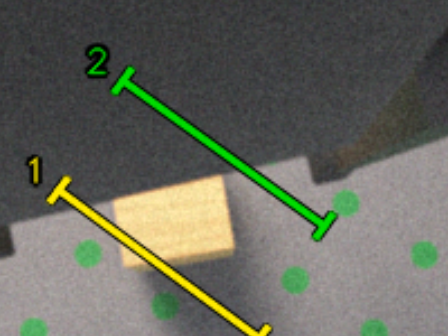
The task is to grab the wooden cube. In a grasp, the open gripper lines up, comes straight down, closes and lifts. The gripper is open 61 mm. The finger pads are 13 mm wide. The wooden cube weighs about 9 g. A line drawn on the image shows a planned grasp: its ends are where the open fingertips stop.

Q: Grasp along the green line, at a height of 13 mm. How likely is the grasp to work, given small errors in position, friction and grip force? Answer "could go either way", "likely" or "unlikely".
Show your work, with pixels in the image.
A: Open fingertips: (122, 80) and (324, 225)
Way in: clear.
The fingers overlap it by 12 mm from their tips.
They meet a corner or a slope.
That's too steep for friction to hold.
Answer: unlikely
